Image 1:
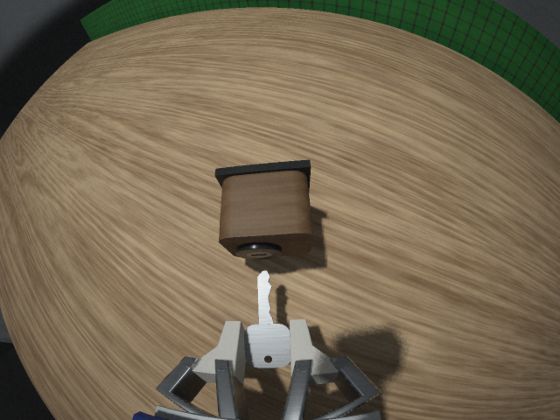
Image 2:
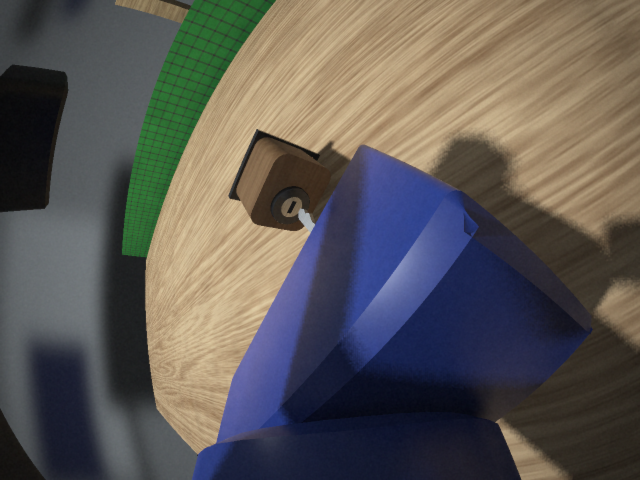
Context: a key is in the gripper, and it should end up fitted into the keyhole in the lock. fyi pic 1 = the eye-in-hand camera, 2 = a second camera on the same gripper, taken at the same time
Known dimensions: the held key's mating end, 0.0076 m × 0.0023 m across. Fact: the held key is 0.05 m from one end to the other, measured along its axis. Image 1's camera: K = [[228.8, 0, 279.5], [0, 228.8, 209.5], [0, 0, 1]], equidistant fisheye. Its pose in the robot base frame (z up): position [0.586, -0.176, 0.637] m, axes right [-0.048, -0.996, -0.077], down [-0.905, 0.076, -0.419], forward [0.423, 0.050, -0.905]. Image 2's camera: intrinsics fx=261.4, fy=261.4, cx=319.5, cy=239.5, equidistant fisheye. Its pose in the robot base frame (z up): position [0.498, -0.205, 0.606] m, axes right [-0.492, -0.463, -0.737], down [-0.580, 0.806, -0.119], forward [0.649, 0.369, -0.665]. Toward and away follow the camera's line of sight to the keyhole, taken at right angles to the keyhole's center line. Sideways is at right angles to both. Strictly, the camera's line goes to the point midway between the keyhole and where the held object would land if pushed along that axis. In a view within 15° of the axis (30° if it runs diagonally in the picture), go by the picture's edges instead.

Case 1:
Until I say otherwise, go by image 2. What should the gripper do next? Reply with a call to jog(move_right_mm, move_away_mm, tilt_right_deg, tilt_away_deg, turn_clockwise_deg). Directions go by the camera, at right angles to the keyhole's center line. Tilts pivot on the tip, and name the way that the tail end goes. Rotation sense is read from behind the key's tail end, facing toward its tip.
jog(-2.7, 1.3, 0, 0, 0)
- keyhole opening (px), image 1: [258, 254]
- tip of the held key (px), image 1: [265, 271]
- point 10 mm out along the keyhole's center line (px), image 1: [259, 273]
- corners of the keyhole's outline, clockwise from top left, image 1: [250, 254], [266, 253], [266, 255], [251, 255]
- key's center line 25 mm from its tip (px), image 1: [266, 319]
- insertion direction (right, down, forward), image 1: [-0.05, -0.90, 0.42]
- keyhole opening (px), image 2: [291, 207]
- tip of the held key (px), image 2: [301, 210]
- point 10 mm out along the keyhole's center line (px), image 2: [299, 216]
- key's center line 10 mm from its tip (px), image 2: [309, 220]
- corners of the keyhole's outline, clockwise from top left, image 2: [292, 200], [296, 201], [290, 213], [286, 212]
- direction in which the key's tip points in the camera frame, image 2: [-0.49, -0.58, 0.65]
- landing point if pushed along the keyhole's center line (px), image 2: [294, 202]
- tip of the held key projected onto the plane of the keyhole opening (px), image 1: [264, 254]

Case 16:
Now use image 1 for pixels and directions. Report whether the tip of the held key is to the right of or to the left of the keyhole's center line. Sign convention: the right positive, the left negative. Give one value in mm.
+3.0

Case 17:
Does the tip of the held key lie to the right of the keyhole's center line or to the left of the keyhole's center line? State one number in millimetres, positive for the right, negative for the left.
+3.0
